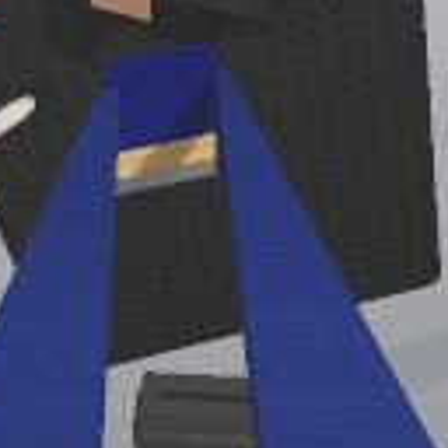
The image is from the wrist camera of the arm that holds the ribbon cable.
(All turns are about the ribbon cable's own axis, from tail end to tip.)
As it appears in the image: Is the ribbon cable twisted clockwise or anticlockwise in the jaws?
anticlockwise
